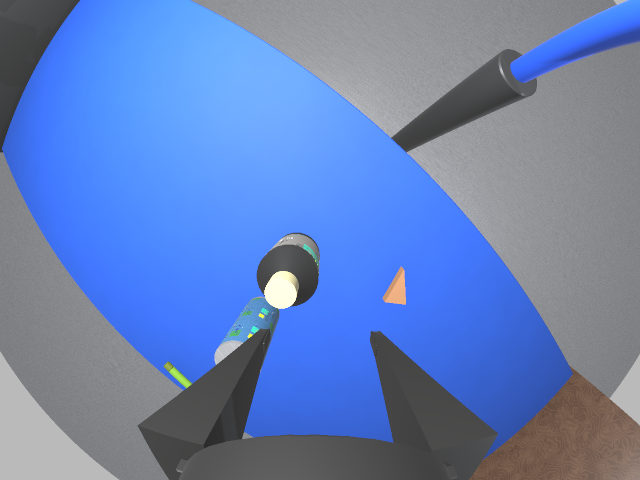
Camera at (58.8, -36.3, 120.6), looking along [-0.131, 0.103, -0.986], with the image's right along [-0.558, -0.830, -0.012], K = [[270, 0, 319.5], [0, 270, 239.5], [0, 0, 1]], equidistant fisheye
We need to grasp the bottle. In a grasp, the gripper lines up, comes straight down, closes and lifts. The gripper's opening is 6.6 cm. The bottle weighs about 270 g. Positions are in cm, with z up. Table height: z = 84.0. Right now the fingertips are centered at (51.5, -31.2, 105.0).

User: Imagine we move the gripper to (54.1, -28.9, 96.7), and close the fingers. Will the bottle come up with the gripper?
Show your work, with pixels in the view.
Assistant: Open fingertips: (251, 281) and (321, 283)
Their height above the table: 12.7 cm
Way in: clear.
The fingers overlap it by 2.4 cm from their tips.
Width at the pads: 2.8 cm
Once gripped, the pads press on it head-on.
Weight: about 270 g
Center of mass: (291, 266), 0.2 cm horizontally from the middle of where it's gripped
The pads can hold that.
Answer: Yes

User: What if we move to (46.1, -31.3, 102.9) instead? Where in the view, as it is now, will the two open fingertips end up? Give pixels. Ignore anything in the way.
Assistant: (318, 368) and (399, 366)

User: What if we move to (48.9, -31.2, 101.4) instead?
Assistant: (297, 335) and (378, 336)

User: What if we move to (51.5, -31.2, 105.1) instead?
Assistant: (270, 334) and (370, 336)

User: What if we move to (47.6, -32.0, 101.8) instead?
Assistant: (315, 345) and (395, 344)
